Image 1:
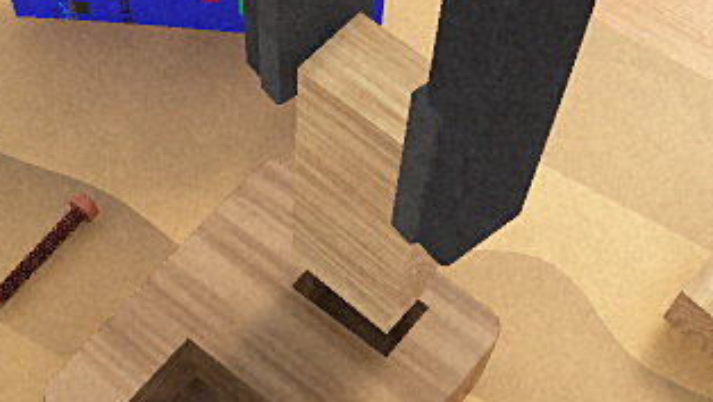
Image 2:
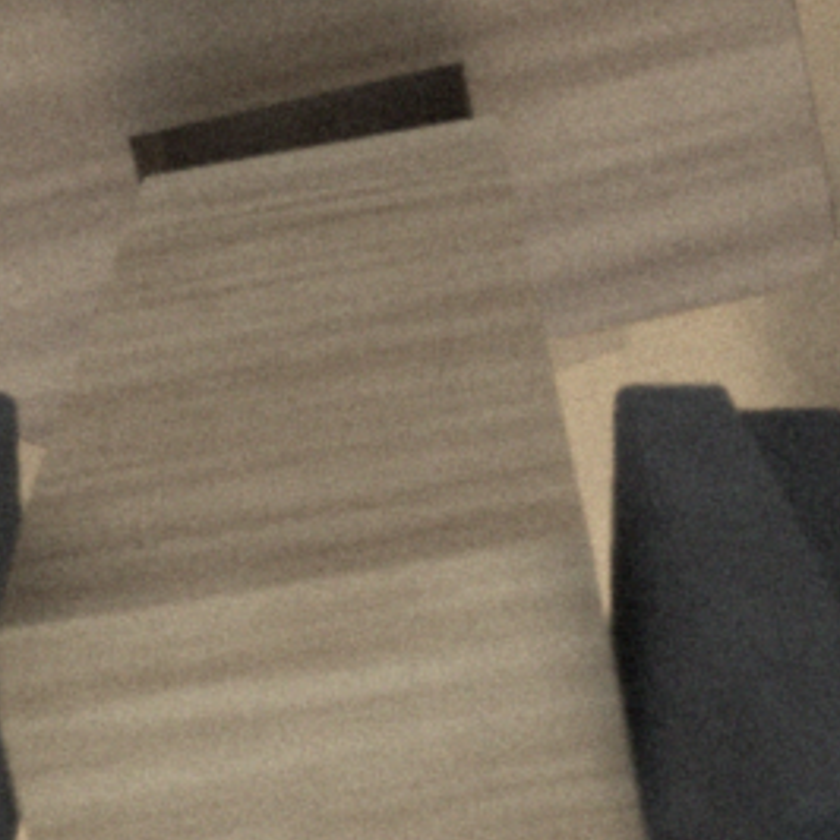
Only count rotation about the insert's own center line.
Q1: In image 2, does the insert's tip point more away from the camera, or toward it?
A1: away

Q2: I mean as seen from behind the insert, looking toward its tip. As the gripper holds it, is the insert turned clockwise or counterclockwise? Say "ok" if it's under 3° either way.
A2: counterclockwise

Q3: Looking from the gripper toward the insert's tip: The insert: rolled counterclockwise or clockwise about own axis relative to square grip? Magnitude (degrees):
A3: counterclockwise, 10°

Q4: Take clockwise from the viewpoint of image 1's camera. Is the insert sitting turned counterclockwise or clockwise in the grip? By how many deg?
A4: counterclockwise, 10°
